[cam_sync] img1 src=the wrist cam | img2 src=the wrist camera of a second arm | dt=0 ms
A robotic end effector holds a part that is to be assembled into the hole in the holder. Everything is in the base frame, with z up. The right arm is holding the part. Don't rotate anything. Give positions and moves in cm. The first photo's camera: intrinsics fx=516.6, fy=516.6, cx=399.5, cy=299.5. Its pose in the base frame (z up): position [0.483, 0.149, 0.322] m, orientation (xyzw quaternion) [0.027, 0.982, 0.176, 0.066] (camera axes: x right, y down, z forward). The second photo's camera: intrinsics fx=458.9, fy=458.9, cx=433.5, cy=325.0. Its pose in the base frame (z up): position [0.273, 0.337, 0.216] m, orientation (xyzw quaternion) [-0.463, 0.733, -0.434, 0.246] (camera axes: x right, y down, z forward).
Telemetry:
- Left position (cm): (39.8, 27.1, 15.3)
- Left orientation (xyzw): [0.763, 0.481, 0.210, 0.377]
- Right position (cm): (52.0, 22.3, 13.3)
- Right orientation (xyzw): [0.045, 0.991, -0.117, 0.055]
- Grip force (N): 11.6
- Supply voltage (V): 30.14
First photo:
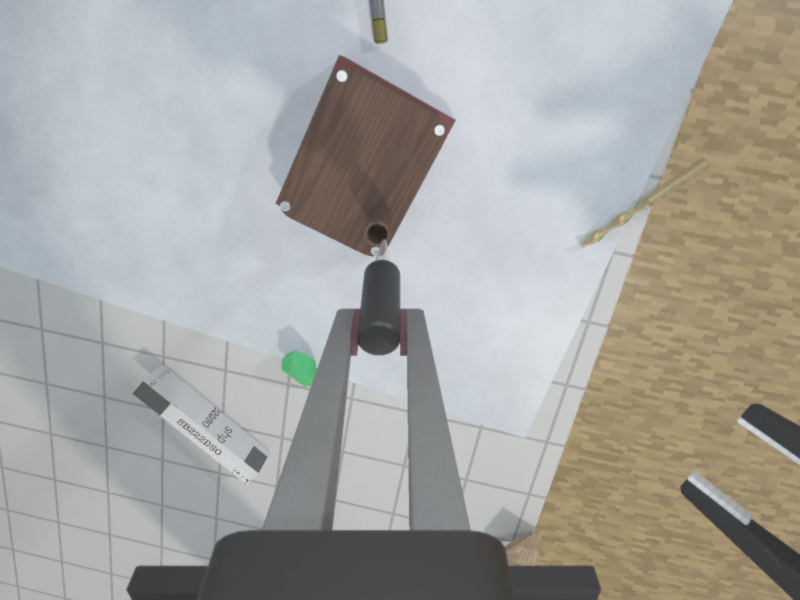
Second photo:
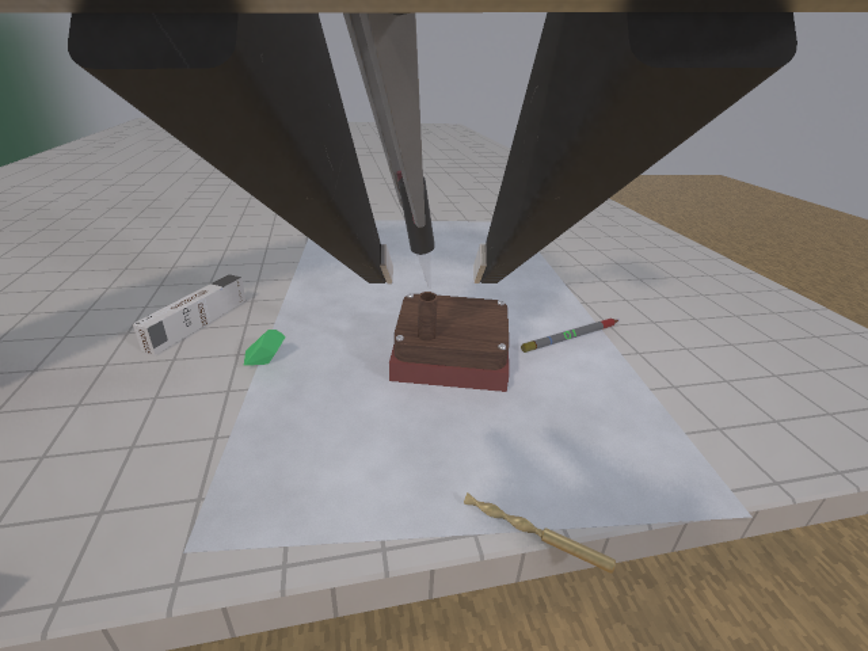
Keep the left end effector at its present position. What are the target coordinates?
(39.8, 27.1, 15.3)
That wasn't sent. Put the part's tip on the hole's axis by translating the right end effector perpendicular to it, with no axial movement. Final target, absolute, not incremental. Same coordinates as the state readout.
(52.4, 22.2, 13.3)
